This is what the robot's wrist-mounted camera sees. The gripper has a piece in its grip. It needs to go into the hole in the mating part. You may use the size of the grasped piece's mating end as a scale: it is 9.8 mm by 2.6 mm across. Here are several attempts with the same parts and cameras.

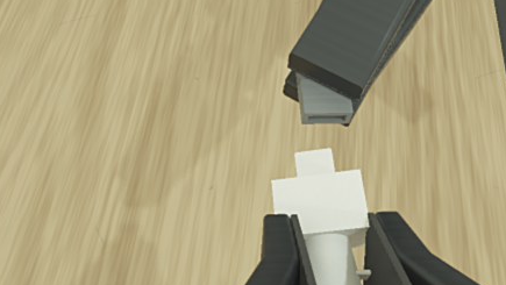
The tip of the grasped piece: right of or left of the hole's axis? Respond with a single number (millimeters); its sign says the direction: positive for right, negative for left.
-4.8
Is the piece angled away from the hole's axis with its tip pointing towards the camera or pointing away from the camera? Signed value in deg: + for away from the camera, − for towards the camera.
1
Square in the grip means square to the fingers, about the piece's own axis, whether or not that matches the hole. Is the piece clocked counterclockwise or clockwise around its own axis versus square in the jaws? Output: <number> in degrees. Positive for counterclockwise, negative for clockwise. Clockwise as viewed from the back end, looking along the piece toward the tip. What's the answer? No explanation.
13
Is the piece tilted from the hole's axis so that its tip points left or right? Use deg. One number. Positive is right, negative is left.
-1
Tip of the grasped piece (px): (313,152)
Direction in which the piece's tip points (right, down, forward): [-0.04, -0.82, 0.57]

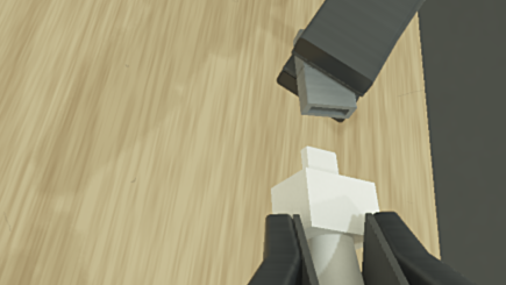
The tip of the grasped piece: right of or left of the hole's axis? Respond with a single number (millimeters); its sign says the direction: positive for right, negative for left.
-4.1
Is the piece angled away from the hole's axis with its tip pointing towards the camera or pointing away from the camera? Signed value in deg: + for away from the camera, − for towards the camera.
0
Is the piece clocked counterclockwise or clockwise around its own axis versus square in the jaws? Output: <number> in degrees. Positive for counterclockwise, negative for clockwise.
-30
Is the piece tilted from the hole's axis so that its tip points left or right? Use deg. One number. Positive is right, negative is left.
0
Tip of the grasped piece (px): (318,151)
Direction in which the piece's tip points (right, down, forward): [-0.03, -0.84, 0.55]

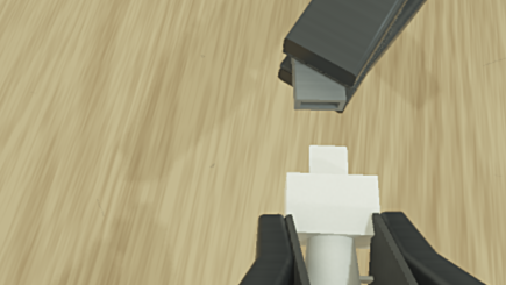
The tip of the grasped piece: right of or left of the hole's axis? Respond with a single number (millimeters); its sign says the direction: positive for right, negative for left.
1.2
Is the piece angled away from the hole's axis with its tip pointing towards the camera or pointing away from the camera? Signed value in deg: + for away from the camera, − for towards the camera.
-2
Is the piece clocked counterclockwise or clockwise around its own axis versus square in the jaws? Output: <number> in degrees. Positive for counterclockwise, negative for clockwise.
3
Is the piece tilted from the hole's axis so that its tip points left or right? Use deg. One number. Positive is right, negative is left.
3
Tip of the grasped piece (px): (327,147)
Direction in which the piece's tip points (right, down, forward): [0.05, -0.88, 0.48]

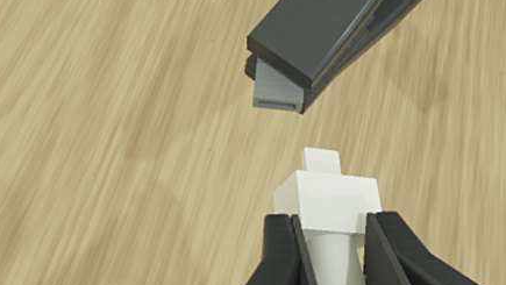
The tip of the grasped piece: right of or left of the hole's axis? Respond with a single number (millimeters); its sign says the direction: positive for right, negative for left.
12.1
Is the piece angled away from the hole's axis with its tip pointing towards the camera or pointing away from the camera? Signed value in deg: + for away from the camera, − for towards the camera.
3
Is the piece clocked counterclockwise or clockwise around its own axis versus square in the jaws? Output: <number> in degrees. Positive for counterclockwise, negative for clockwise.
-18
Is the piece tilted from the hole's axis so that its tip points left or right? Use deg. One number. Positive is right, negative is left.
-8
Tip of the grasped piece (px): (319,151)
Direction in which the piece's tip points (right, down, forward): [-0.03, -0.84, 0.55]

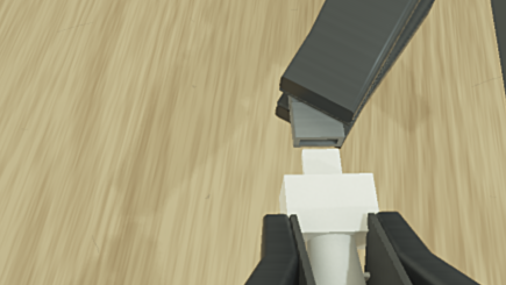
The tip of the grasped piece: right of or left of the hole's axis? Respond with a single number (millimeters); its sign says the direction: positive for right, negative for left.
0.0
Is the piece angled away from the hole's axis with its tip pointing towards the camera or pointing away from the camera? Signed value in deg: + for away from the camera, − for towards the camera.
0
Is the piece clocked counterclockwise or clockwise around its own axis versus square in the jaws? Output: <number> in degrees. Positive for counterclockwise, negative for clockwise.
0
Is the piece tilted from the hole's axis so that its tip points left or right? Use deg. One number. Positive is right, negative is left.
0
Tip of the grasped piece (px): (319,151)
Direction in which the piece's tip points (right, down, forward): [-0.03, -0.84, 0.55]

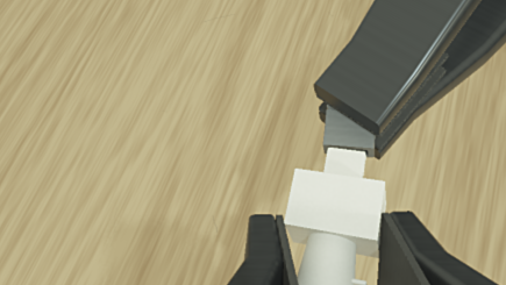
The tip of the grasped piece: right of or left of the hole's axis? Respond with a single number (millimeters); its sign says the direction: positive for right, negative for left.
-0.3
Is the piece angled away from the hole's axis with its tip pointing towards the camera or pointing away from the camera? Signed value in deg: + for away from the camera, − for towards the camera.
0
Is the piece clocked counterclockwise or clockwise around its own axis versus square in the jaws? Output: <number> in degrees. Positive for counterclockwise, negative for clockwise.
15
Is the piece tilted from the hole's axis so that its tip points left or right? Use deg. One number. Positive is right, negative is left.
4
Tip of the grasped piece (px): (347,151)
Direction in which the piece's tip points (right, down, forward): [0.25, -0.84, 0.49]

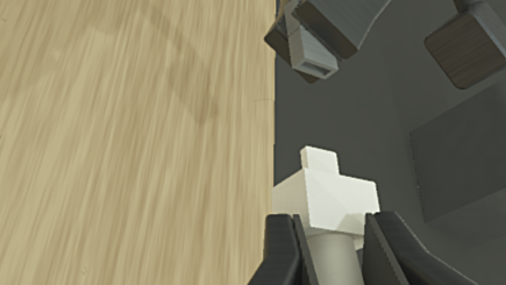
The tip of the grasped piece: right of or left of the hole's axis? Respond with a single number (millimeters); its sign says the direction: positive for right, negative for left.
-2.7
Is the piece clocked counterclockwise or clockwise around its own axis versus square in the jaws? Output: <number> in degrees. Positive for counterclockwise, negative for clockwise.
-28
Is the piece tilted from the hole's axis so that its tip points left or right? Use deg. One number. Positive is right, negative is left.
2
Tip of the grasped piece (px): (318,151)
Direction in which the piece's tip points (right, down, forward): [-0.03, -0.84, 0.55]

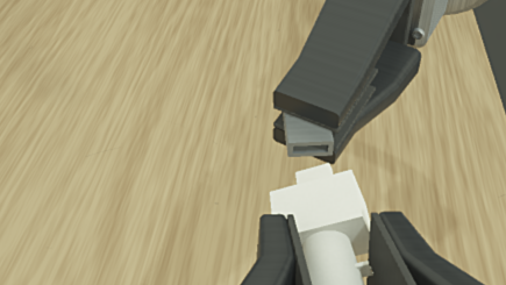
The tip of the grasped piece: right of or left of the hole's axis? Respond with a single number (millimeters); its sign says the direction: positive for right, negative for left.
-0.1
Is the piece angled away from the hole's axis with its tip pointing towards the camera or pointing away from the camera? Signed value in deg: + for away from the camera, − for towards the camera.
2
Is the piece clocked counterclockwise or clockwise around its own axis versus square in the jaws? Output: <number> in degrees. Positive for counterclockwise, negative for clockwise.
22
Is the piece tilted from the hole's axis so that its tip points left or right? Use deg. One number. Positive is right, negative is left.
-1
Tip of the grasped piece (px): (313,170)
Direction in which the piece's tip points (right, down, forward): [-0.02, -0.62, 0.78]
